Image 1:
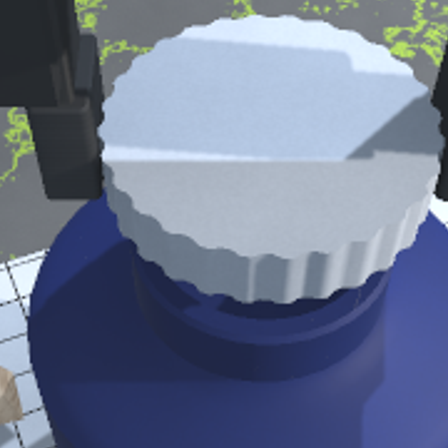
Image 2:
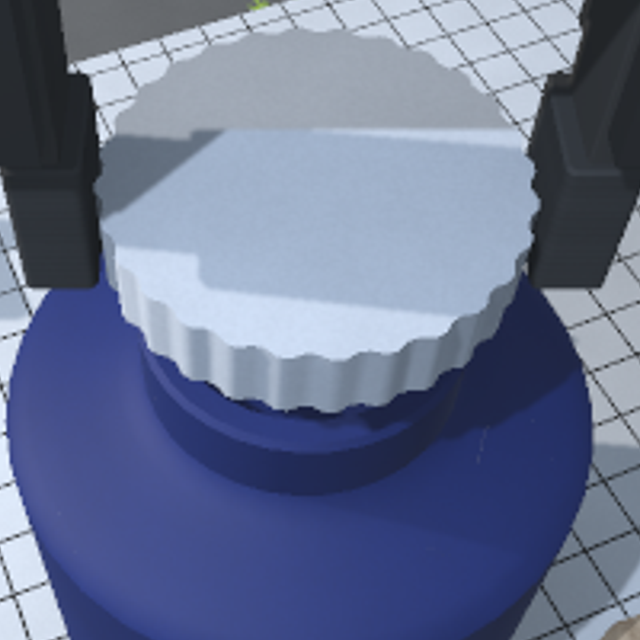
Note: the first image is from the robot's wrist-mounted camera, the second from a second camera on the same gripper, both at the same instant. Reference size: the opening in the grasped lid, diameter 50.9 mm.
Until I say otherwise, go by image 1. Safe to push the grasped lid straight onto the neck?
Yes. It's lined up and straight, so guide it straight on.
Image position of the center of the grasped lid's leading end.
(266, 171)
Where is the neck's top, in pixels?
(262, 228)
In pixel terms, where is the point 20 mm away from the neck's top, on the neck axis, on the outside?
(268, 153)
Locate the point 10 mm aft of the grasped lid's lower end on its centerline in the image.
(269, 129)
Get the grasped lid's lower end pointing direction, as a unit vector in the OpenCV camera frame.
[0.01, 0.60, 0.80]
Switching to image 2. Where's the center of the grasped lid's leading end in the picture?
(310, 235)
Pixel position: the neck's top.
(305, 301)
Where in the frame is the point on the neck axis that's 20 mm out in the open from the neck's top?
(312, 210)
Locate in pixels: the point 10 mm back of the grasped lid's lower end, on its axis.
(315, 184)
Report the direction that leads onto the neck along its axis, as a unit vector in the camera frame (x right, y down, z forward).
[0.01, 0.54, 0.84]
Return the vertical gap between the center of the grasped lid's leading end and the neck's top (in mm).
15
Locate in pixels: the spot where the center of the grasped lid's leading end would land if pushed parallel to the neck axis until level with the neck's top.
(305, 302)
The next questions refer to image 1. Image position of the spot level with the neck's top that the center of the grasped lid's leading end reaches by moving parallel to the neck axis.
(262, 227)
